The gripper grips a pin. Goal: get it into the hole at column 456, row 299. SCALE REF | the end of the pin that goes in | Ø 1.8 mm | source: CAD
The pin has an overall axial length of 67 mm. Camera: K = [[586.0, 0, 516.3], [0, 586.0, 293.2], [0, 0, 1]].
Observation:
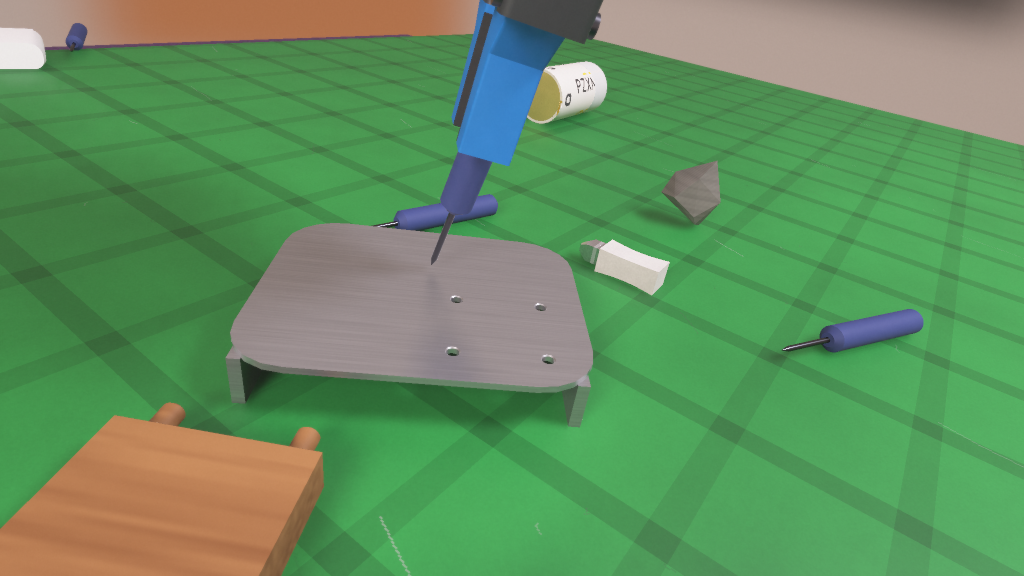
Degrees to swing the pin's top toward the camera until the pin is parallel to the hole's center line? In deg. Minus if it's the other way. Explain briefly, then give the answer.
If it were straight, the pin would be seen about 61° from end-on
It's seen about 49° from end-on
Its top leans 61 - 49 = 12° toward the camera, so its tip points away from the camera
Final answer: -12
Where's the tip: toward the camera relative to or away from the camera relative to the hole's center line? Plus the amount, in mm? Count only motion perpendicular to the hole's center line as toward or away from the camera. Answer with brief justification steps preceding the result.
Tip at (431, 264), hole at (456, 299)
Gap along the axis ≈ 1.6 mm
Pushed straight in, it lands at (431, 269)
Its miss has a component of 27.2 px away from the camera
Scale that way ≈ 1.86 px/mm
Offset = 27.2 / 1.86 = 14.6 mm
Final answer: away, 14.6 mm
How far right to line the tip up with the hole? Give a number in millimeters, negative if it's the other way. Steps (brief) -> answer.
Tip at (431, 264), hole at (456, 299)
Gap along the axis ≈ 1.6 mm
Pushed straight in, it lands at (431, 269)
Its miss has a component of 28.1 px left
Scale that way ≈ 3.64 px/mm
Offset = 28.1 / 3.64 = 7.7 mm
Final answer: 7.7
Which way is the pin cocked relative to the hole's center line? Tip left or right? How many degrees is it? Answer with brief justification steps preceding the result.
Tip at (431, 264)
30 mm back along its center line: (465, 181)
If it were straight, that would be at (439, 163)
The difference has a component of 27.4 px right
At about 3.94 px/mm, that's 27.4 / 3.94 = 7.0 mm
Its top leans asin(7.0 / 30) = 13° that way, so its tip points left
Final answer: left, 13°
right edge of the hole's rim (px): (462, 299)
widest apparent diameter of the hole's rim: 12 px
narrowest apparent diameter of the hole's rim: 6 px
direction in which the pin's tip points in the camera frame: [-0.38, 0.67, 0.64]
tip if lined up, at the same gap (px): (457, 294)
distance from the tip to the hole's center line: 16.6 mm
